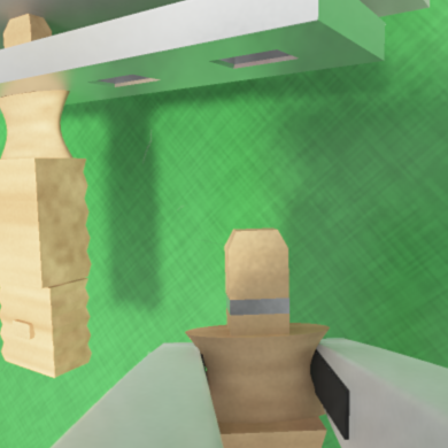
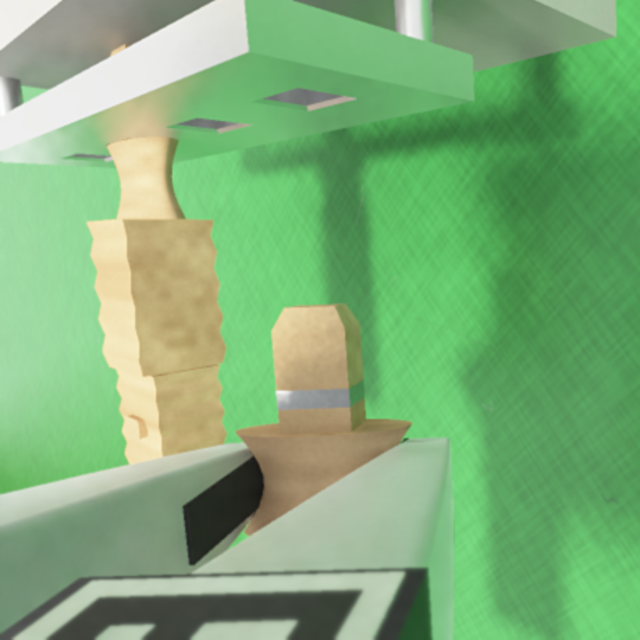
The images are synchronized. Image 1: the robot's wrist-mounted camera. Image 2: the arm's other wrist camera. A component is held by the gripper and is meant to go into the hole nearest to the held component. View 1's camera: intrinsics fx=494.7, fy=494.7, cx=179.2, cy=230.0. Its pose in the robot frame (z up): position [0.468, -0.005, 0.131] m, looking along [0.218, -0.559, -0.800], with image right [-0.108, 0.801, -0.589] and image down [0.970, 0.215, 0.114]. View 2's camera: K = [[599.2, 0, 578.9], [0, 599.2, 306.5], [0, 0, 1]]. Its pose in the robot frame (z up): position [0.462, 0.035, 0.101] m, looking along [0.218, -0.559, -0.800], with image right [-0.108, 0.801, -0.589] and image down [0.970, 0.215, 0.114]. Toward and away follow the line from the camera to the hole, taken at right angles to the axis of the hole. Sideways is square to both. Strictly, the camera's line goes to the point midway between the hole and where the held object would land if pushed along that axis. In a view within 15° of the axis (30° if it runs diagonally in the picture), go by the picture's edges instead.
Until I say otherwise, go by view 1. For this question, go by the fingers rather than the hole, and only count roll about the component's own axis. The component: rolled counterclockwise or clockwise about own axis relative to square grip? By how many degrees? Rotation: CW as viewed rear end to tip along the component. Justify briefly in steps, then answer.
Across its tip, its midline runs from [234, 230] to [275, 228]
Square in the fingers, that would run from [234, 230] to [275, 228]
So it's rolled about 0°
Answer: 0°

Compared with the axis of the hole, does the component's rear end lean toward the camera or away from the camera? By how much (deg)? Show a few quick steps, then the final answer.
Tip at [255, 229]
30 mm back along its center line: [258, 398]
If it were straight, that would be at [255, 395]
The difference has a component of 2.9 px toward the camera
At about 2.56 px/mm, that's 2.9 / 2.56 = 1.1 mm
Its rear end leans asin(1.1 / 30) = 2° that way, so its tip points away from the camera
Answer: 2° toward

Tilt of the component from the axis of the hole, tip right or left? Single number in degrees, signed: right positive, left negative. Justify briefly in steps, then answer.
Tip at [255, 229]
30 mm back along its center line: [258, 398]
If it were straight, that would be at [255, 395]
The difference has a component of 3.1 px right
At about 5.67 px/mm, that's 3.1 / 5.67 = 0.5 mm
Its rear end leans asin(0.5 / 30) = 1° that way, so its tip points left
Answer: -1

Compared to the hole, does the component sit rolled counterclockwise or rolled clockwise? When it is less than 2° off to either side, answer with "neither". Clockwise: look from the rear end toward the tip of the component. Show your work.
Across its tip, its midline runs from [234, 230] to [275, 228]
Matched to the hole, that would run from [237, 229] to [273, 230]
So it's rolled about 37° clockwise
Answer: clockwise

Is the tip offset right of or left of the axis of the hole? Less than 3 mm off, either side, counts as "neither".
neither

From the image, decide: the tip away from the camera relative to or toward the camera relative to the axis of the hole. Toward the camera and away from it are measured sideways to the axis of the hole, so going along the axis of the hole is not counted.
toward

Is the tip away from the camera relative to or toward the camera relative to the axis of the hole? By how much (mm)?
1.2 mm toward
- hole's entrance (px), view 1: [253, 59]
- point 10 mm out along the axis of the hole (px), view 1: [253, 120]
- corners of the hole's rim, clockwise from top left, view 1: [212, 61], [275, 50], [294, 58], [234, 67]
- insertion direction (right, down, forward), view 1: [-0.02, -0.99, -0.13]
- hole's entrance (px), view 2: [303, 100]
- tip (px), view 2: [315, 305]
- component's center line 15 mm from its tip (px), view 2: [323, 409]
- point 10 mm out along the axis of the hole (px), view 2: [309, 174]
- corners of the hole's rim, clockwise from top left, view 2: [256, 102], [300, 89], [351, 98], [306, 109]
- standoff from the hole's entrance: 28.5 mm
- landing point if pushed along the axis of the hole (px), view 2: [299, 98]
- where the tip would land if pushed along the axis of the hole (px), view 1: [254, 58]

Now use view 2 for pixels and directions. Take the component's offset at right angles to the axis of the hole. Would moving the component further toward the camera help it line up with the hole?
No

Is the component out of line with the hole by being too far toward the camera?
Yes

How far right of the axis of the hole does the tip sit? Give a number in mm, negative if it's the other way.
-0.5
